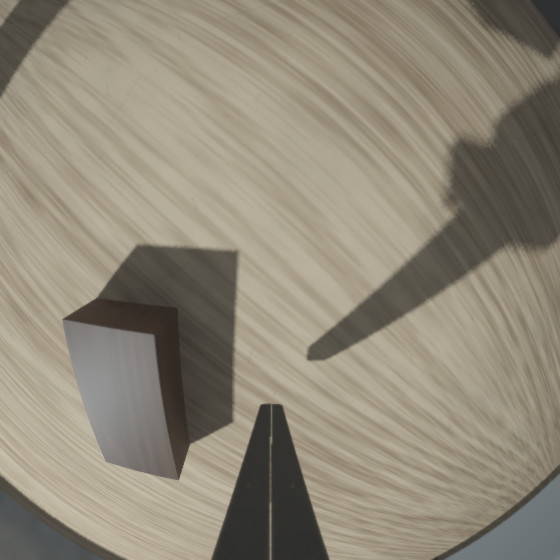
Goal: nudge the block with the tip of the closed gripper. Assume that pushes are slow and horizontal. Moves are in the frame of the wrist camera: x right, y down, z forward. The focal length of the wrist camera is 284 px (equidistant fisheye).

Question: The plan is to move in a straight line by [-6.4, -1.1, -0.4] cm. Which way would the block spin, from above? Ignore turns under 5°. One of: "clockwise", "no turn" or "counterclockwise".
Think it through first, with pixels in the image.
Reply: The push goes from [271, 408] to [114, 374].
In the image, it goes mostly left.
The center of mass is at [133, 396]. Projected to the push's height, it's at [129, 402].
The push's line passes above the center of mass.
Pushing left, above the center of mass, turns it counterclockwise.
Answer: counterclockwise
